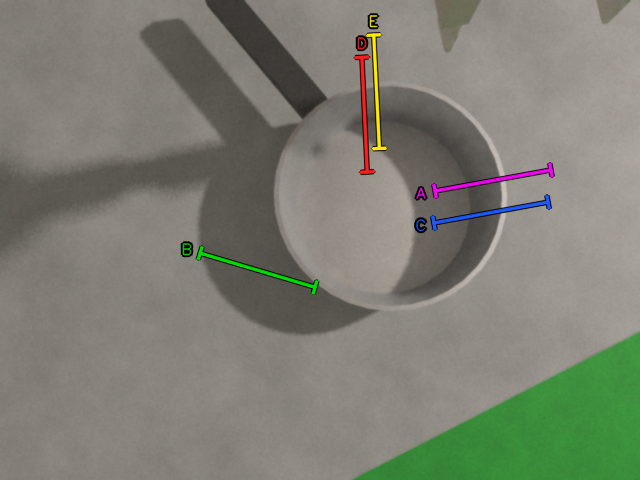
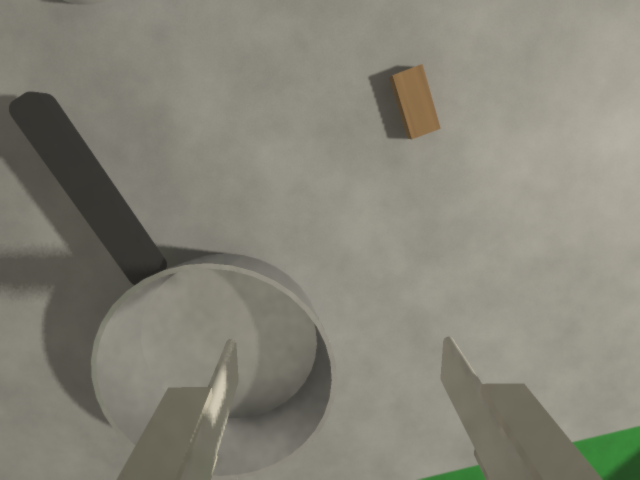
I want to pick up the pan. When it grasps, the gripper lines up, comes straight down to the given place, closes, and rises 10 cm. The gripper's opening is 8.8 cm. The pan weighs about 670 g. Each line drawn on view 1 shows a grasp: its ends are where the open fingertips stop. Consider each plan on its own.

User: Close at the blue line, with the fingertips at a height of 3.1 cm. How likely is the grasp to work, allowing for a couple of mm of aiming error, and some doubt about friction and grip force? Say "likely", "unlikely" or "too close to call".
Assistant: unlikely

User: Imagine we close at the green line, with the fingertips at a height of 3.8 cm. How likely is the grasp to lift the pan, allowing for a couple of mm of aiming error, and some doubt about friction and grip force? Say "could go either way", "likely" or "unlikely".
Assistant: unlikely

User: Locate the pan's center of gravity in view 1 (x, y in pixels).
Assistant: (378, 195)
